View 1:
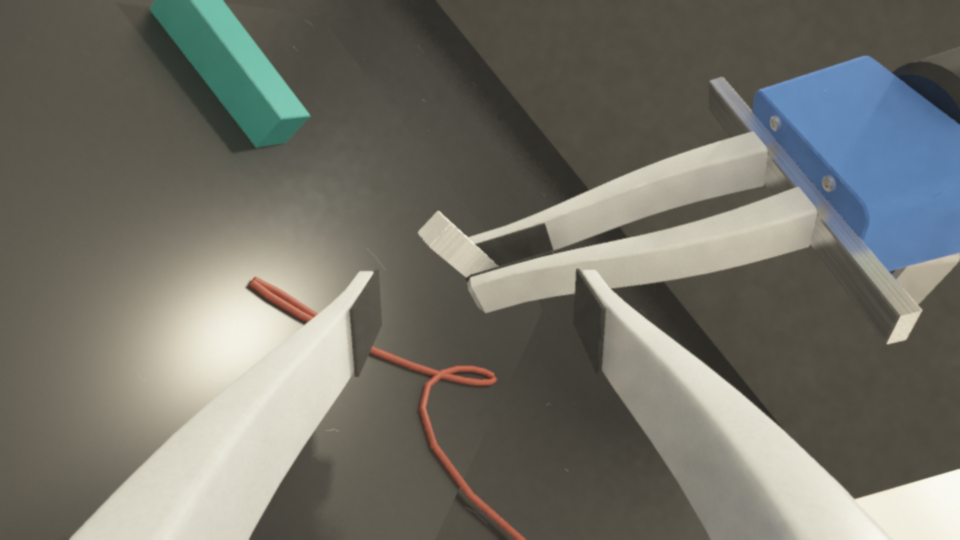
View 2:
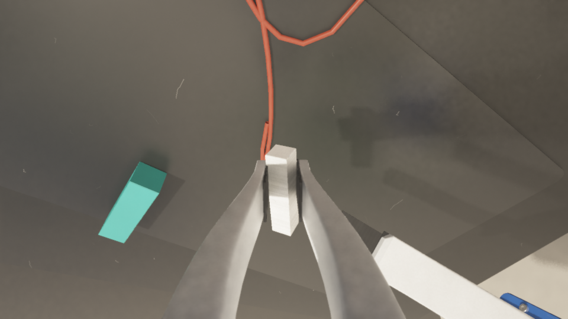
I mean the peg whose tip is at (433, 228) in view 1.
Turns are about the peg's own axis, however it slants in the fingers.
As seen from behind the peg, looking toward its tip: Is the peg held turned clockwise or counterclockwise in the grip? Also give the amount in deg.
26° clockwise
